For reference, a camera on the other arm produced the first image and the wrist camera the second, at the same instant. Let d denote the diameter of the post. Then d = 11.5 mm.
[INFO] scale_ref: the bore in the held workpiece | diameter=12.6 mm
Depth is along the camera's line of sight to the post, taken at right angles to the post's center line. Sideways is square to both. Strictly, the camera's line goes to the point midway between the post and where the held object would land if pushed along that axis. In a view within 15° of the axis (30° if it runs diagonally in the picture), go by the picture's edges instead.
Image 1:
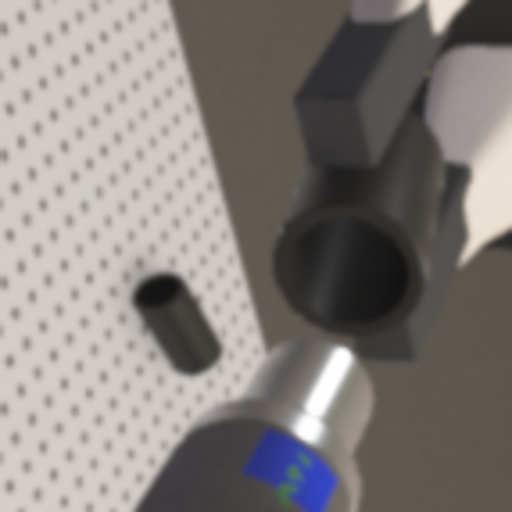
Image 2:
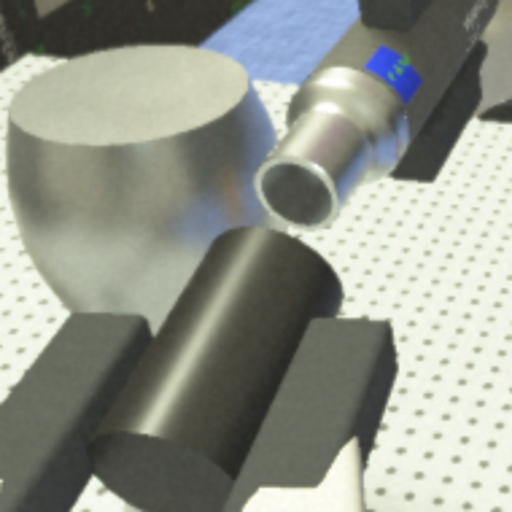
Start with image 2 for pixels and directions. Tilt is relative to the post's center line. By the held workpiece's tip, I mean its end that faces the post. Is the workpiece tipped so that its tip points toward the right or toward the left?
Its tip points toward the left.
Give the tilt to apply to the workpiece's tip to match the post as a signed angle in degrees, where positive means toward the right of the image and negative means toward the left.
+5°
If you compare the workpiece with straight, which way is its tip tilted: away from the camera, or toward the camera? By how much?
Toward the camera, 6 degrees
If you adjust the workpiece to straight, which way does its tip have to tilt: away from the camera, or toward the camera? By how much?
Away from the camera, 6 degrees
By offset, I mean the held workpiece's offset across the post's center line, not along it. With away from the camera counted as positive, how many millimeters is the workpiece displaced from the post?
-3 mm
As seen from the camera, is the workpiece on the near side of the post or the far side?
near
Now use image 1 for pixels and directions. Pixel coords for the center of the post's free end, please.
(315, 389)
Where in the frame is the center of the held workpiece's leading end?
(349, 272)
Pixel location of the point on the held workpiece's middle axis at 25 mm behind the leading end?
(375, 175)
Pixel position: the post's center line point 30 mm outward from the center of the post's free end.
(388, 253)
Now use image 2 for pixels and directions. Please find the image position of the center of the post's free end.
(296, 194)
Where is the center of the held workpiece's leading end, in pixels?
(277, 276)
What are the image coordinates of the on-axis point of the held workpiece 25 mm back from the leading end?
(180, 455)
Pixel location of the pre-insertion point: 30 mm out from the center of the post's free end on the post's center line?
(178, 352)
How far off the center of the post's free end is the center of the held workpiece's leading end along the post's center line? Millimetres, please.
16 mm
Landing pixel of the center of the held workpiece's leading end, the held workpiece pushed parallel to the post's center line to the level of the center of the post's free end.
(331, 198)
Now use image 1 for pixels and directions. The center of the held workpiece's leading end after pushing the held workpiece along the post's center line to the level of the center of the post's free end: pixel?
(306, 347)
